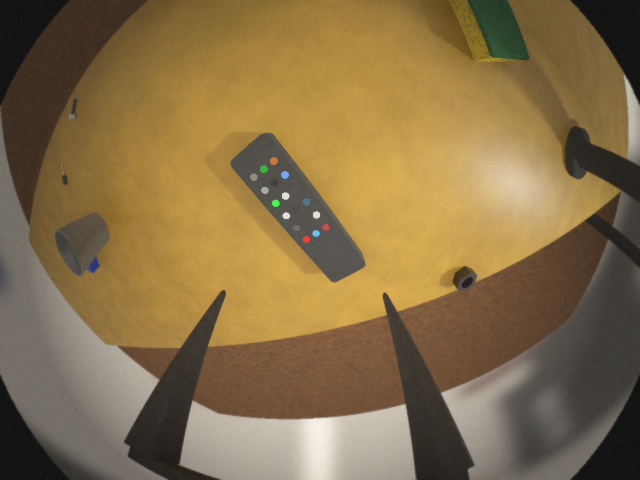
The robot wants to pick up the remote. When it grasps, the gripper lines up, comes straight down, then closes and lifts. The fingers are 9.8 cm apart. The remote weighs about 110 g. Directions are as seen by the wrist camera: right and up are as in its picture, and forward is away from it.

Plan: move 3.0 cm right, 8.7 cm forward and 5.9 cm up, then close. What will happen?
A finger hits the remote on the way in.
